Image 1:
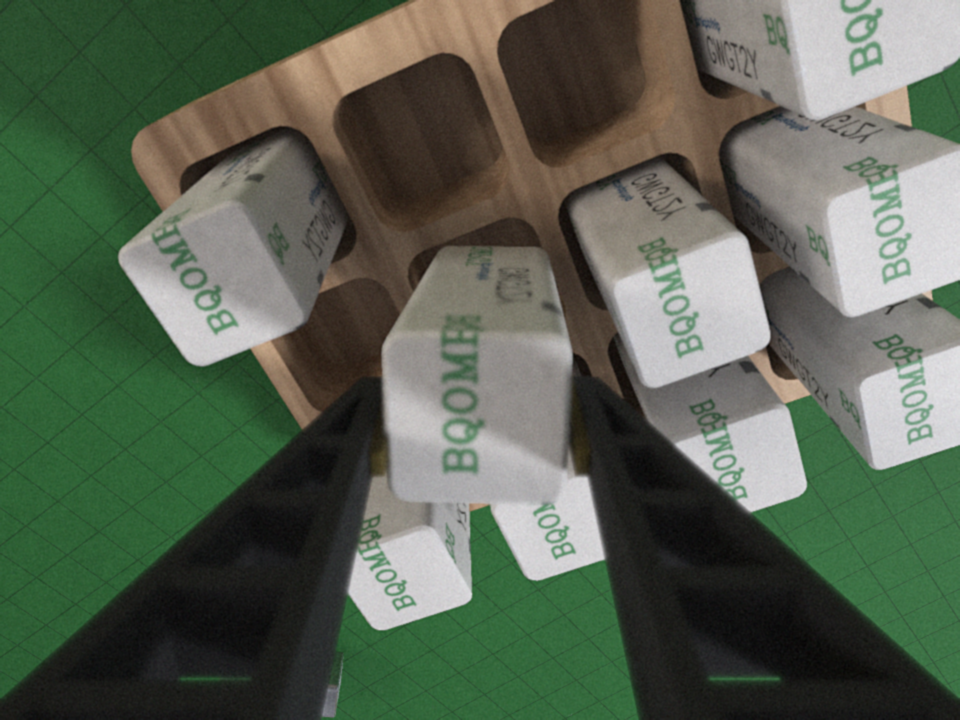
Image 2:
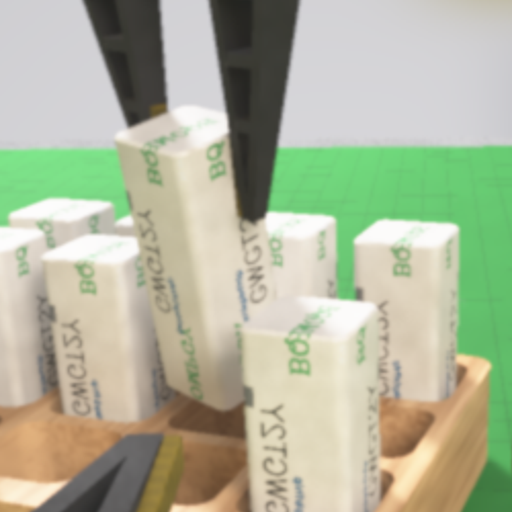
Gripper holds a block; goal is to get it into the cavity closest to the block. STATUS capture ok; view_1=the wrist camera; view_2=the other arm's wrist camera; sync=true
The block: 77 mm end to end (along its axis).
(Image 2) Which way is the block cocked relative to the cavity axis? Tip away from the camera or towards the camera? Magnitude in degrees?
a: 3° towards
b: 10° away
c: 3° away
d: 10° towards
b

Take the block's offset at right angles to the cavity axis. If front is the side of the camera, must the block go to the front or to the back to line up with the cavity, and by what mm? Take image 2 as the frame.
To the back, 1.7 mm.

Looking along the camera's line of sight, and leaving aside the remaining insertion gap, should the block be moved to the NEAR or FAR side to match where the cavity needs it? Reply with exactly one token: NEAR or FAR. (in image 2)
FAR

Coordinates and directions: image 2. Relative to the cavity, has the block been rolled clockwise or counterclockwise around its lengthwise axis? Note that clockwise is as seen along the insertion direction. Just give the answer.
clockwise

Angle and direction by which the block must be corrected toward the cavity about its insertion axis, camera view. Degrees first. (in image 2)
22° counterclockwise

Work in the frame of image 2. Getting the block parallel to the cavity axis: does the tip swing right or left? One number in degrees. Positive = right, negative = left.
-5

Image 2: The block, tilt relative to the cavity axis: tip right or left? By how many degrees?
5° right
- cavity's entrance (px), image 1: [488, 294]
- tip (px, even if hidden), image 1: [492, 301]
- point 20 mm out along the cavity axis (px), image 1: [491, 327]
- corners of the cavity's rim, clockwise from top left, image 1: [398, 260], [527, 208], [573, 326], [452, 371]
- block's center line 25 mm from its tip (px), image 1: [488, 328]
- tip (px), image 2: [227, 378]
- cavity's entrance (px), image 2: [238, 411]
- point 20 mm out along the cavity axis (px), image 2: [234, 350]
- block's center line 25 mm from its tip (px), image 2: [214, 305]
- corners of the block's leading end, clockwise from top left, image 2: [166, 384], [228, 347], [288, 372], [225, 413]
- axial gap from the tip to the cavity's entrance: 11.7 mm
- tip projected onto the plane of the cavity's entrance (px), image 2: [229, 414]
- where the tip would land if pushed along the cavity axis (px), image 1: [490, 283]
